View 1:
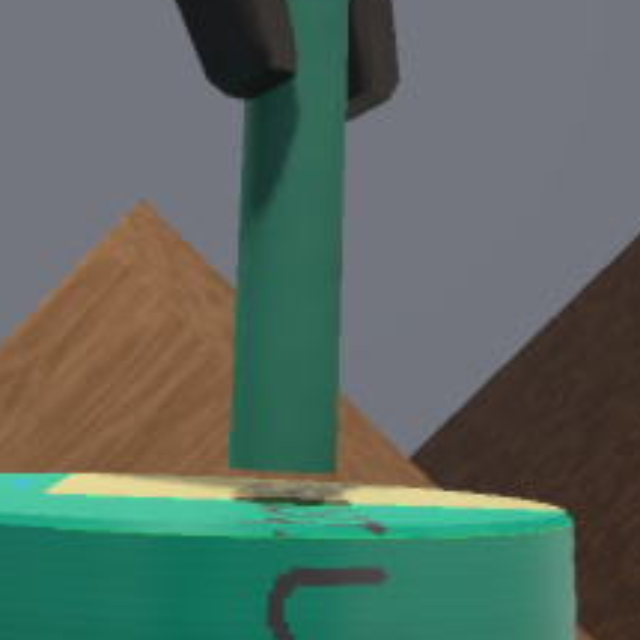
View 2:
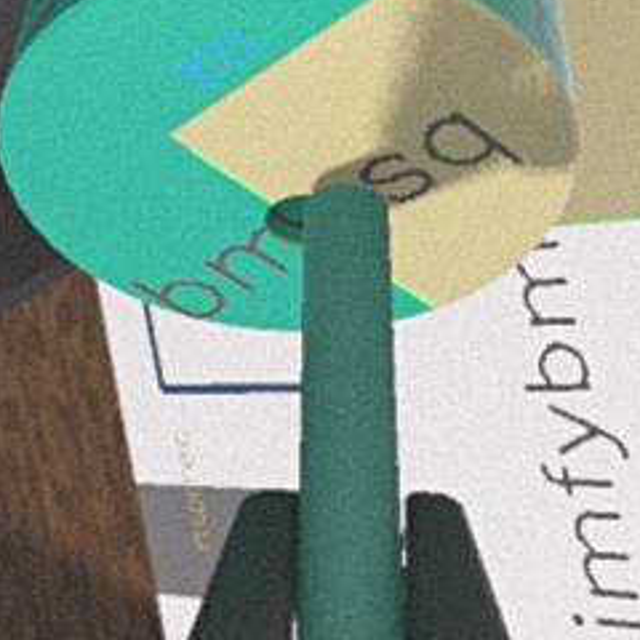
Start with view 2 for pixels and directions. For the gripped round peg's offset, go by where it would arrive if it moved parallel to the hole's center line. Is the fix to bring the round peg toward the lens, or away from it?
Away from the lens, 3.8 mm.

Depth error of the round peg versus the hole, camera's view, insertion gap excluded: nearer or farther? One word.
nearer

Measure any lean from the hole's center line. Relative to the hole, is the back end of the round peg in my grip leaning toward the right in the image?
Yes

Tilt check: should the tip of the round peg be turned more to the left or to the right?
right

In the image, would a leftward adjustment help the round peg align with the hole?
Yes

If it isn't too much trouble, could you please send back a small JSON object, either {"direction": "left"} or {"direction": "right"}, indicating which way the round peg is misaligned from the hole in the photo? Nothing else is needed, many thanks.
{"direction": "right"}

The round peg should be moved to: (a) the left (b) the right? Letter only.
a
